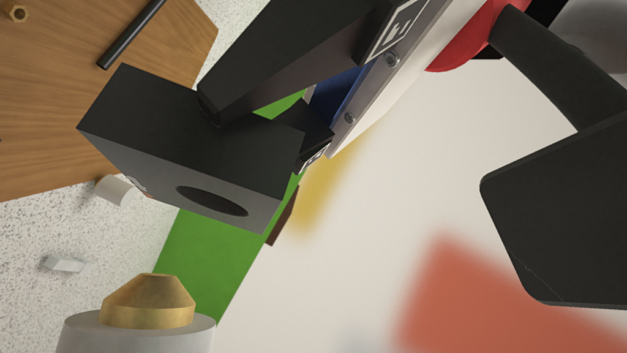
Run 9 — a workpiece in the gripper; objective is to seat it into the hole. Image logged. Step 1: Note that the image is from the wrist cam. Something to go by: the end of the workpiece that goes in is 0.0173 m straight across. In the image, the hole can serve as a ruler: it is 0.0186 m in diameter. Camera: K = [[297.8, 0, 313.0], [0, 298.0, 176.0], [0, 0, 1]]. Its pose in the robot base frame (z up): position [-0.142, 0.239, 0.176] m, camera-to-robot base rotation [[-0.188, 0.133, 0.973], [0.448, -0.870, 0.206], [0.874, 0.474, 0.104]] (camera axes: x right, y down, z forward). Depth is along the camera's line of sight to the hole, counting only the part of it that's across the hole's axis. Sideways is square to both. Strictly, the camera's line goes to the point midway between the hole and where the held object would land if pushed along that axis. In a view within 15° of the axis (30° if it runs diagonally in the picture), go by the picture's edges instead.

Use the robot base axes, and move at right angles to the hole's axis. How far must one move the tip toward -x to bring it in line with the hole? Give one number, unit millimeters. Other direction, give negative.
-4.9
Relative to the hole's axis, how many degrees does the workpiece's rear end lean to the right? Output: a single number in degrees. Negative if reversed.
12
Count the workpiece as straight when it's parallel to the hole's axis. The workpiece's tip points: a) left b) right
a
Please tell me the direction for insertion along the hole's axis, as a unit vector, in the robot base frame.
[0.20, 0.97, -0.14]
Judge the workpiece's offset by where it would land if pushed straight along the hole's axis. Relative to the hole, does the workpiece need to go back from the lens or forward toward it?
Back from the lens, 4.3 mm.
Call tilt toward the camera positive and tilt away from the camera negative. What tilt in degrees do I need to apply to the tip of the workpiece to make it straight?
-3°
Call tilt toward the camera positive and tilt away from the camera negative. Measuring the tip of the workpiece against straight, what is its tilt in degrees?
+3°
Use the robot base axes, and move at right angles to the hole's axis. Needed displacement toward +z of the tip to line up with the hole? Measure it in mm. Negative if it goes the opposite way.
3.8
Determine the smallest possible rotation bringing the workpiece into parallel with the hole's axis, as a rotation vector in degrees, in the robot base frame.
[11, -3, -4]
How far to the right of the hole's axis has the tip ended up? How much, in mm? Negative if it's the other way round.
-4.5
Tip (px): [158, 274]
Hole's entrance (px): [212, 202]
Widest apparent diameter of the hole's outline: 75 px
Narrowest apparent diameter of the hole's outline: 15 px
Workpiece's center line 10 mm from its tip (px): [146, 325]
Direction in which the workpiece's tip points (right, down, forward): [0.10, -0.95, 0.28]
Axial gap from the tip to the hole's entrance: 19.4 mm
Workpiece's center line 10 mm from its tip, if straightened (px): [135, 325]
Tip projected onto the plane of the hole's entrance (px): [196, 192]
